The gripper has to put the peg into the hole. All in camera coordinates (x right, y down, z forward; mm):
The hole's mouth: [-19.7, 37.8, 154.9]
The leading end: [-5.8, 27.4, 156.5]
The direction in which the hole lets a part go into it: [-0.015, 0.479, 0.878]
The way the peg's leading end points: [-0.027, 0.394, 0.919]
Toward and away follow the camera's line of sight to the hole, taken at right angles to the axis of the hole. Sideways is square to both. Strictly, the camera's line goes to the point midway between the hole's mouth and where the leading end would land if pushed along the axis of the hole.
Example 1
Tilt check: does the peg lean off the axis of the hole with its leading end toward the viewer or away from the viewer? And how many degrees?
Away, 5°

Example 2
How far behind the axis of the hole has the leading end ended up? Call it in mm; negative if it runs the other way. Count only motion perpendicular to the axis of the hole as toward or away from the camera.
6.6

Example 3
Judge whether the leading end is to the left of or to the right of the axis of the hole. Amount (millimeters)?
Right, 15.7 mm
